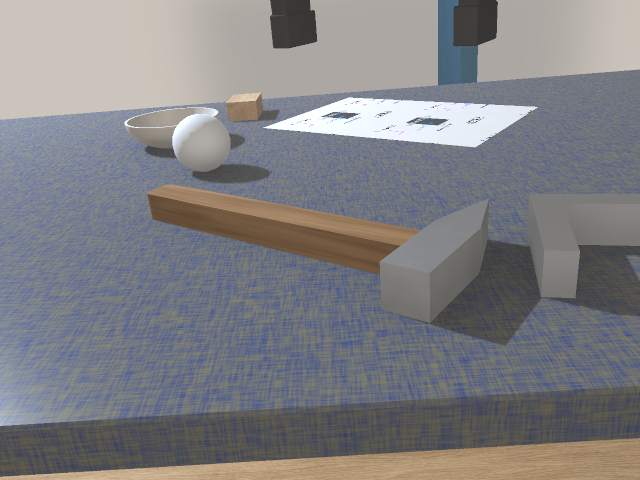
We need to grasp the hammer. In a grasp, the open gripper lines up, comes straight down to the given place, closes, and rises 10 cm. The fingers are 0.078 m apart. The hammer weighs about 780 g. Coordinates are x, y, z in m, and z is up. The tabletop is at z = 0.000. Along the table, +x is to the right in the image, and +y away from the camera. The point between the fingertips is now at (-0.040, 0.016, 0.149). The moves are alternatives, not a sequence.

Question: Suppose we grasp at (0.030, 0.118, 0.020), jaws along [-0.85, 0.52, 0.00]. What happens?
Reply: A finger hits the L-shaped solid steel piece on the way in.

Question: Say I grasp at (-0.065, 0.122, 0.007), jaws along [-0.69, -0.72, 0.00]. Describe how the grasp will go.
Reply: It swings in the fingers, since they grip too far from its center of mass.

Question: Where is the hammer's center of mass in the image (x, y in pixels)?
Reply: (417, 253)

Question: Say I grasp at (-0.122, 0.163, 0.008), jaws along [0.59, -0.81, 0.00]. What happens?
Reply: A finger hits the hammer on the way in.

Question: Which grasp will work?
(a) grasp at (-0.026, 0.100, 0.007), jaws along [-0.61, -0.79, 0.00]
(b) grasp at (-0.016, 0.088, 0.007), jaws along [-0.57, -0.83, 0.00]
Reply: (a)
